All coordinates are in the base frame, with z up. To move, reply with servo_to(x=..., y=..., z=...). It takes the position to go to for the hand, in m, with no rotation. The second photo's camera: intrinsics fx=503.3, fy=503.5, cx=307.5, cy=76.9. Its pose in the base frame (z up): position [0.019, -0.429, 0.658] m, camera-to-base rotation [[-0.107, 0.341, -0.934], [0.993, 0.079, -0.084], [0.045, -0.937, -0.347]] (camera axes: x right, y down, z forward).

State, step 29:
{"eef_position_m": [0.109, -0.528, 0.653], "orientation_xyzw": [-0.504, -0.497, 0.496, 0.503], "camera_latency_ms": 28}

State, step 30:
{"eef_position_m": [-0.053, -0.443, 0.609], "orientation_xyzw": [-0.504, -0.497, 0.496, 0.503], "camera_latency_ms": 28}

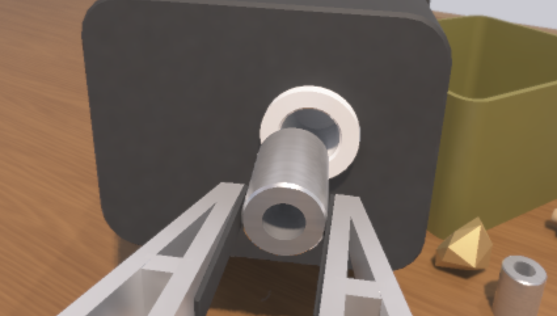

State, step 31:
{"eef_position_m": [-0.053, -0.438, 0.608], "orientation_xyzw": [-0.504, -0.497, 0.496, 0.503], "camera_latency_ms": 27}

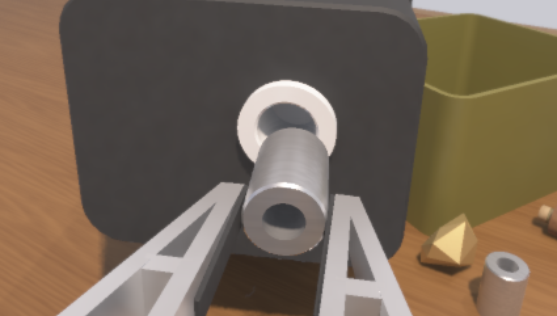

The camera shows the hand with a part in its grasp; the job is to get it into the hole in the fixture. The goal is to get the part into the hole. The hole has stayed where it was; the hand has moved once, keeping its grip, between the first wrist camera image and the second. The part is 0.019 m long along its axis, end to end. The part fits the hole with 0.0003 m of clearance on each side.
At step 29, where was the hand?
[0.109, -0.528, 0.653]

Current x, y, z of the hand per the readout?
[-0.053, -0.438, 0.608]

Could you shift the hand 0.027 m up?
servo_to(x=-0.053, y=-0.438, z=0.635)
